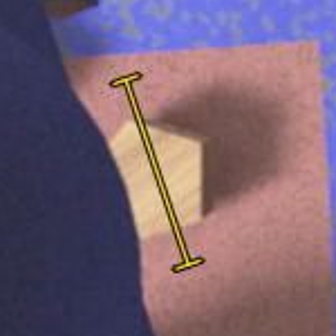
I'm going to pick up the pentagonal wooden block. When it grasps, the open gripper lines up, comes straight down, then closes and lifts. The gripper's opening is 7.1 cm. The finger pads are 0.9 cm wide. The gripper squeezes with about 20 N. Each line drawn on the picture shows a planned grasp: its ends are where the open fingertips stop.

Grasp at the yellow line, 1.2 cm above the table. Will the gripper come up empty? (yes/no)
no
